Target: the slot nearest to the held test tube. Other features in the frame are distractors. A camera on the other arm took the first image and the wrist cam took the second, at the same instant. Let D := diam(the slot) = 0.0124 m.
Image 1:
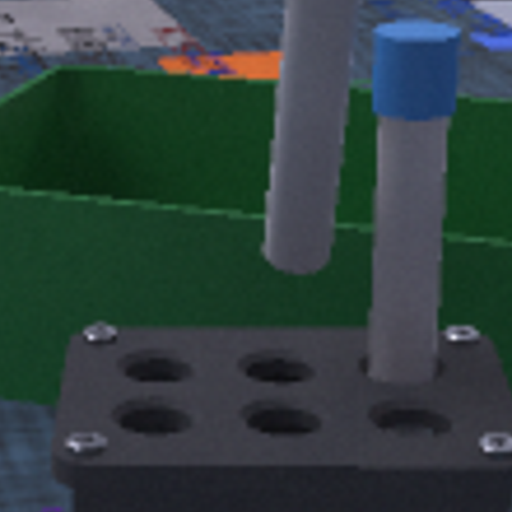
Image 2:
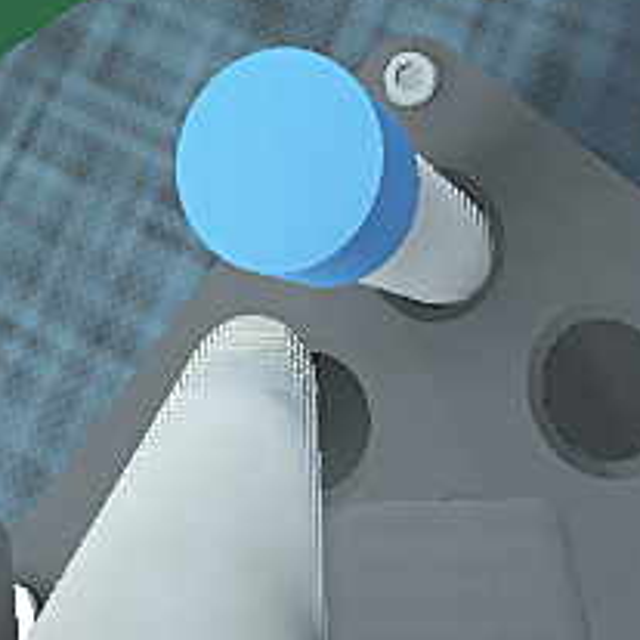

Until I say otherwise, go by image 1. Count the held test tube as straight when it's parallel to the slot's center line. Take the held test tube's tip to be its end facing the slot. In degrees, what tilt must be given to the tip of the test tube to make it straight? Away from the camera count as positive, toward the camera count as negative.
-16°
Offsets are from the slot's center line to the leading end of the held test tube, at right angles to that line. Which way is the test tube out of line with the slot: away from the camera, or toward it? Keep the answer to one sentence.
It is out of line away from the camera.
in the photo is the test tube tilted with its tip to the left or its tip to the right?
left
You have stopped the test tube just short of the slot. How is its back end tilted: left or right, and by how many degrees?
Right, 4°
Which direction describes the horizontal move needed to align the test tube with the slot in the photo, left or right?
Left
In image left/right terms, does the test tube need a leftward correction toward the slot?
Yes
